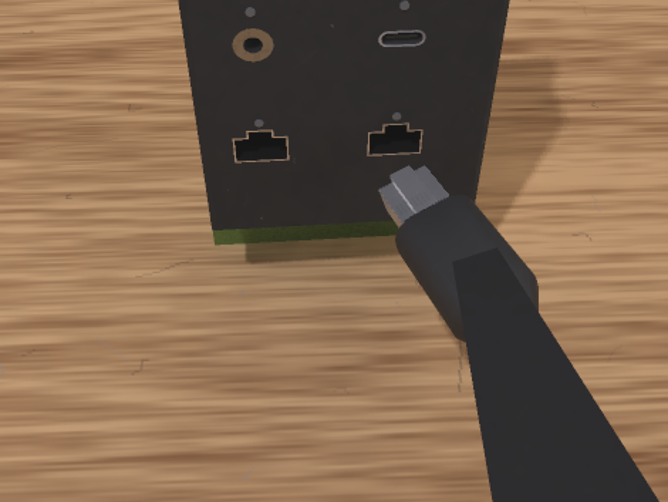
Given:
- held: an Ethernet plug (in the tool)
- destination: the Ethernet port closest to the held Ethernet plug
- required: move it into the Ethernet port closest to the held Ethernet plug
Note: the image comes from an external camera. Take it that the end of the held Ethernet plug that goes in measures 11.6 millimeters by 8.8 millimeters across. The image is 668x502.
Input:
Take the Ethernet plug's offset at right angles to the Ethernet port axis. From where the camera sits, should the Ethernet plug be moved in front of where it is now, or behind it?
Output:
behind
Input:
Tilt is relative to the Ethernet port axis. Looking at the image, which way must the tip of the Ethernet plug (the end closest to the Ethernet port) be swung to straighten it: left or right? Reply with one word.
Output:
right
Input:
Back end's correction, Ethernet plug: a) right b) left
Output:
b
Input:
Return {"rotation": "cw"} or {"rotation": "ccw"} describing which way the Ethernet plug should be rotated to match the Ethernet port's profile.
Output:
{"rotation": "cw"}
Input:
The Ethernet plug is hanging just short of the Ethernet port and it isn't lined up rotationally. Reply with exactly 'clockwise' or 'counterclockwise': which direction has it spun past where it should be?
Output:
counterclockwise
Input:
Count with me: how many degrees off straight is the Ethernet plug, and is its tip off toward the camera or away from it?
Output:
7 degrees, away from the camera.
